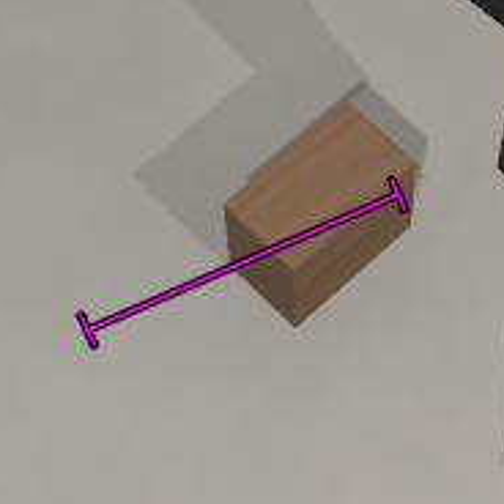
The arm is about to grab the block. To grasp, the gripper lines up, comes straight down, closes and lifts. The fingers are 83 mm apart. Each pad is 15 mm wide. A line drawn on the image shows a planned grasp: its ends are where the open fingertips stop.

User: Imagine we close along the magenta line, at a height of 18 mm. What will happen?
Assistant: A finger hits the block on the way in.
